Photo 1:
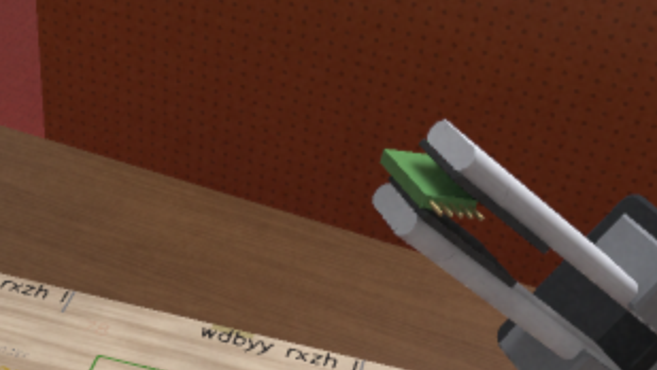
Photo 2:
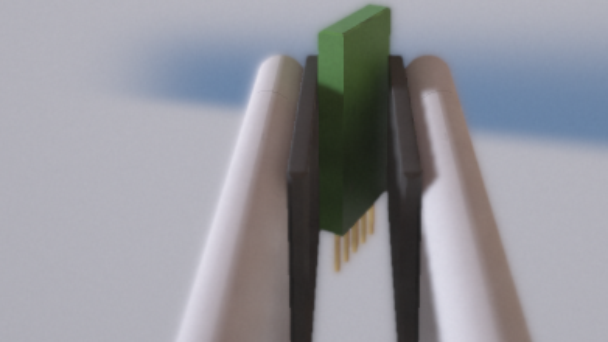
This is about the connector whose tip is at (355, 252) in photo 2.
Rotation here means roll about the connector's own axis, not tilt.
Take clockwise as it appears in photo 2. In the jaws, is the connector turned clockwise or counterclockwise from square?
Clockwise
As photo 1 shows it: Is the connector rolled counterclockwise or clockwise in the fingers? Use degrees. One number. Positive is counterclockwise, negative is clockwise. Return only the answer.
27
